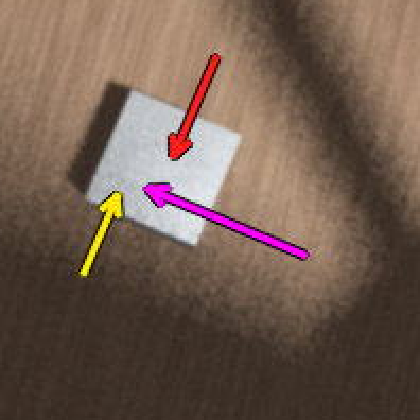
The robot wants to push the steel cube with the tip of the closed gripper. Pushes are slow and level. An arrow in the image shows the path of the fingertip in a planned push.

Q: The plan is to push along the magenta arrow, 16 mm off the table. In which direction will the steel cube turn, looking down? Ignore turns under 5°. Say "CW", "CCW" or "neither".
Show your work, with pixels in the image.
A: The push goes from (304, 255) to (148, 189).
In the image, it goes mostly left.
The center of mass is at (163, 175).
The push's line passes below the center of mass.
Pushing left, below the center of mass, turns it clockwise.
Answer: CW
